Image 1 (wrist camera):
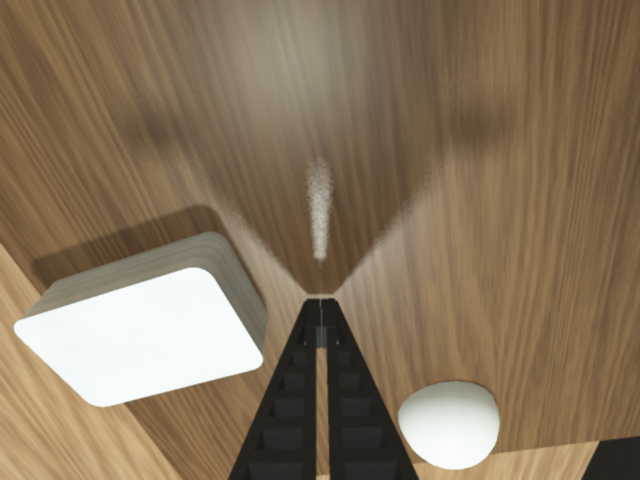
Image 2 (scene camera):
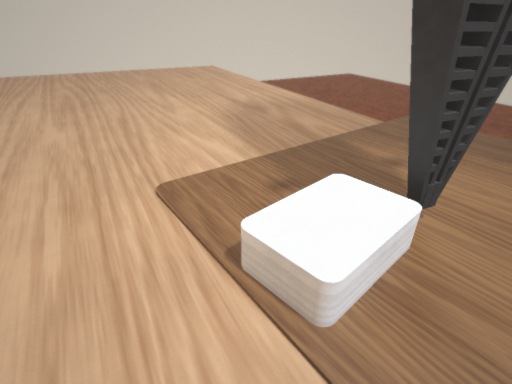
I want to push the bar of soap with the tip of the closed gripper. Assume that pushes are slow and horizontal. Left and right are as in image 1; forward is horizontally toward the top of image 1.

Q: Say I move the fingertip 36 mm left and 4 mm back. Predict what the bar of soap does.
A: It slides along with almost no turn.

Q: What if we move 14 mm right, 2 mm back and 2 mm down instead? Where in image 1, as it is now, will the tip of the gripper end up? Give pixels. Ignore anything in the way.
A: (355, 308)

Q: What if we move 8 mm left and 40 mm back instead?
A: (304, 373)

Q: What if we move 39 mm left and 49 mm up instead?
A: (193, 417)
